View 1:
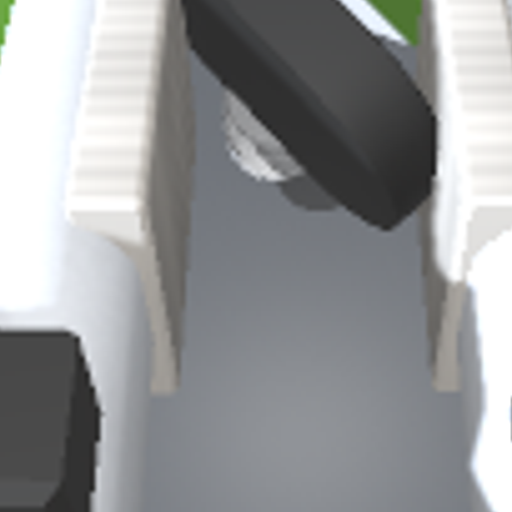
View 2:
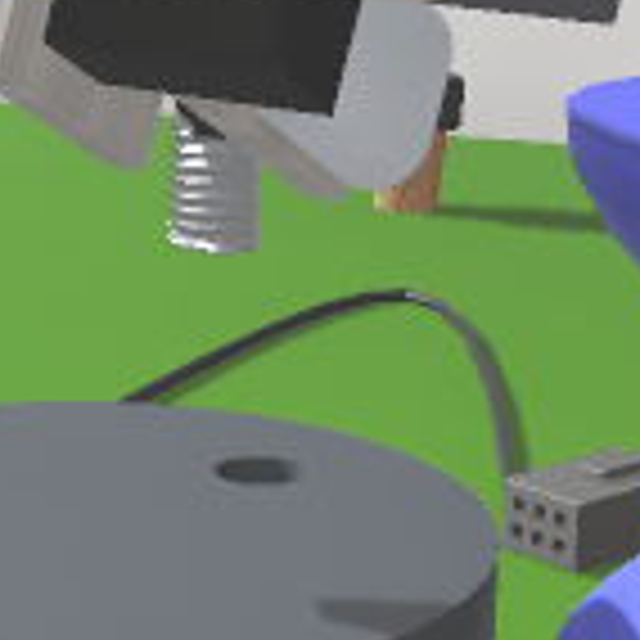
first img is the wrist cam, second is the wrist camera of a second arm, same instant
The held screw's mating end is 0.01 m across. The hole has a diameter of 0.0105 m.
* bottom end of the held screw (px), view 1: (275, 131)
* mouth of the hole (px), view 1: (318, 168)
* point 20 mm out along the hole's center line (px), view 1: (321, 124)
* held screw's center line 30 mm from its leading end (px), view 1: (287, 25)
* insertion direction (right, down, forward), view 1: [0.01, 0.27, 0.96]
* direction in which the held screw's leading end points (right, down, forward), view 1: [-0.05, 0.27, 0.96]
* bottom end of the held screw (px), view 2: (212, 243)
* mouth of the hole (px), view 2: (259, 470)
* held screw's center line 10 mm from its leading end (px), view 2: (215, 150)
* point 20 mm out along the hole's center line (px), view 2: (259, 297)
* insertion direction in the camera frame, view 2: [-0.07, 0.91, 0.41]
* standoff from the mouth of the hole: 25.6 mm
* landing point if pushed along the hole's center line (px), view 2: (215, 468)
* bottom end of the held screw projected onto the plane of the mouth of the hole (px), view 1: (281, 187)
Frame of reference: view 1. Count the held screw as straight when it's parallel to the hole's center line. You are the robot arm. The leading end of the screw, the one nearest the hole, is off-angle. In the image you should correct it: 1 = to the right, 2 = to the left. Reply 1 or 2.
1
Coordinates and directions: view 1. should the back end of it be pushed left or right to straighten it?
left
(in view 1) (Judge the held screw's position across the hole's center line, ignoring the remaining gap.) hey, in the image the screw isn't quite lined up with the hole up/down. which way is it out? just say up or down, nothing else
down
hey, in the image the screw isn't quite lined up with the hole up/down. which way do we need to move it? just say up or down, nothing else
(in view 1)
up
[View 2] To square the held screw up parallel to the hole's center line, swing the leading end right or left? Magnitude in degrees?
right, 3°
